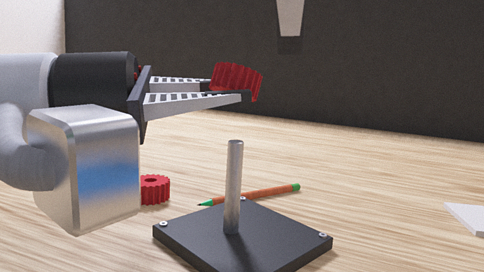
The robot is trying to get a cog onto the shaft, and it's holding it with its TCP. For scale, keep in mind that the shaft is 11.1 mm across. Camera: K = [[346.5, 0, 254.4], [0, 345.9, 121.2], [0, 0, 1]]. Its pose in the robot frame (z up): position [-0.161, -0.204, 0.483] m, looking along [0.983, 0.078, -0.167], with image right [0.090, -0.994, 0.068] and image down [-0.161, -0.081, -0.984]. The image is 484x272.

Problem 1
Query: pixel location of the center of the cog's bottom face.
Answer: [232, 94]
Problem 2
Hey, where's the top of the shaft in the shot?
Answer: [236, 140]
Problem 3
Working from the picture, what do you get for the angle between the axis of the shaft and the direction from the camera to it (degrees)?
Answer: 77°
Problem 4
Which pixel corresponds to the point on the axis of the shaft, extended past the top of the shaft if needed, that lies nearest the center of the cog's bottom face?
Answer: [238, 96]
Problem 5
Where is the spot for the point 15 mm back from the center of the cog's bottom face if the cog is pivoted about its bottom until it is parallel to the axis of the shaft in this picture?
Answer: [233, 72]
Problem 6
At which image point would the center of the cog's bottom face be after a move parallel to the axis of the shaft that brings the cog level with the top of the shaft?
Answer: [230, 135]
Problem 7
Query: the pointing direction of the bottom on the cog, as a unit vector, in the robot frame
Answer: [-0.32, 0.16, -0.93]
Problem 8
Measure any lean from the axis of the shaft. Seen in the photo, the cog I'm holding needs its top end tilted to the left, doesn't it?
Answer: Yes
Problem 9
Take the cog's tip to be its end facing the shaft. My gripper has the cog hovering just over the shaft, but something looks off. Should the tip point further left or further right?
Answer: Further right.
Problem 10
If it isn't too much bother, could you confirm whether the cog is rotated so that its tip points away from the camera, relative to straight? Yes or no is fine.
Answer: No
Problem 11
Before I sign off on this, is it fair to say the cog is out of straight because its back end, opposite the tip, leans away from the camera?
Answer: Yes
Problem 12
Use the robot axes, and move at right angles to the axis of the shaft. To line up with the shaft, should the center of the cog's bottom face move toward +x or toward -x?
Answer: -x
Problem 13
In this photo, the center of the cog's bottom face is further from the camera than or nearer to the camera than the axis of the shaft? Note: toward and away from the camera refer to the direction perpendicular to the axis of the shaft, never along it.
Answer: further
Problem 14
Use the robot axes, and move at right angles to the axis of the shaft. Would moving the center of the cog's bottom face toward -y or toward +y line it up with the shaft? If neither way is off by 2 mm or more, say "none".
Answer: -y
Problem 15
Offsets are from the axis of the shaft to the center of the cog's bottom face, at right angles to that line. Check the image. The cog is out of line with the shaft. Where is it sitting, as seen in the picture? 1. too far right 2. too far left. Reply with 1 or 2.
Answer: 2
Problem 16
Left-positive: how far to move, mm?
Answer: -4.3 mm
